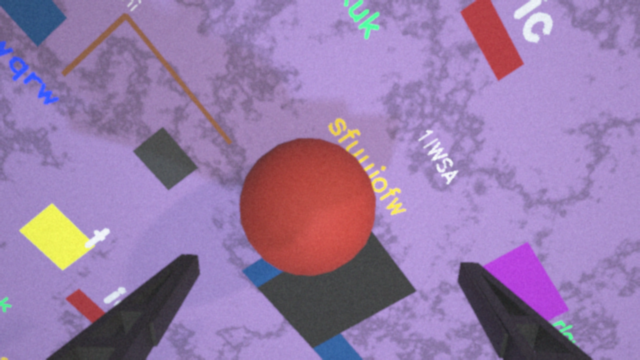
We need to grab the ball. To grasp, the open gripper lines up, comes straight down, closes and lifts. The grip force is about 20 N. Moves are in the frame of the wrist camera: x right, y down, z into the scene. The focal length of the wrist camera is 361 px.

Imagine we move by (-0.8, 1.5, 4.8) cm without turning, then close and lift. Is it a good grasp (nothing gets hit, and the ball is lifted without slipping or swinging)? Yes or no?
No

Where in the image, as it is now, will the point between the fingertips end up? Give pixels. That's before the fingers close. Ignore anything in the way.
(309, 275)
